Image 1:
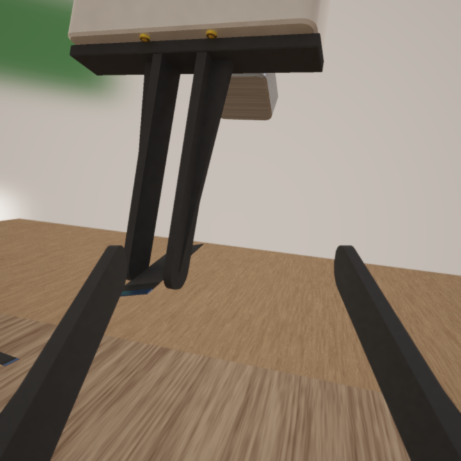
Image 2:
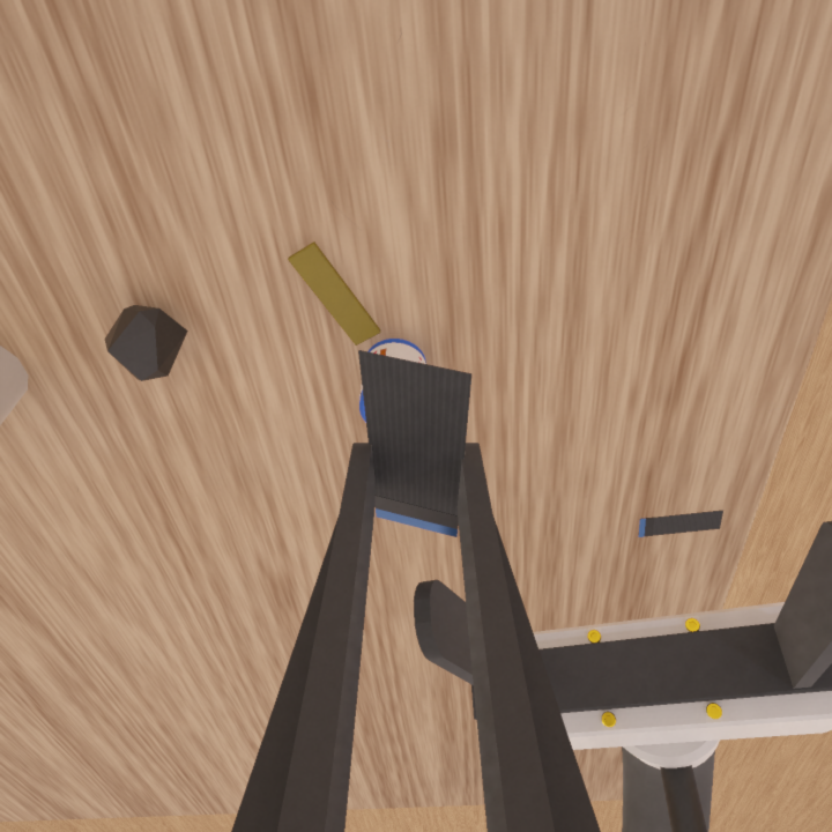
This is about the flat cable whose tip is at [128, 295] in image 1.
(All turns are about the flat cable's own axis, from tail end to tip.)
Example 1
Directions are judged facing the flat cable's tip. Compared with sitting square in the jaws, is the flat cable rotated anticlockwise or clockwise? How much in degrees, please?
16° anticlockwise

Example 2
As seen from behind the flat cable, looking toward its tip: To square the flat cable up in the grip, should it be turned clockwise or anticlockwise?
Anticlockwise

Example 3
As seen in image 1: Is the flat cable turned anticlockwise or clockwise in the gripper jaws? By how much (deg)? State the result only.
16° anticlockwise

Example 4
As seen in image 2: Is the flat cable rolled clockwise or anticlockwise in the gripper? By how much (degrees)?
16° clockwise
